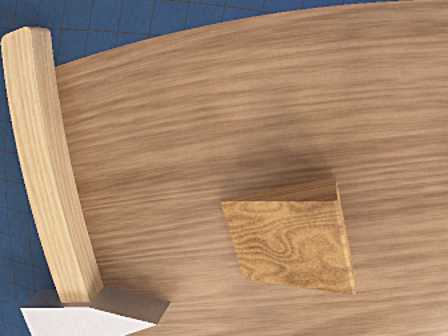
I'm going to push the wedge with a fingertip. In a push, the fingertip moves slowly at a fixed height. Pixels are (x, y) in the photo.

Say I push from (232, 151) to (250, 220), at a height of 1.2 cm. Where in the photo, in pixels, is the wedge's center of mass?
(302, 235)

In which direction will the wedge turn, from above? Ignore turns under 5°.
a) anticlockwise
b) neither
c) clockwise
a
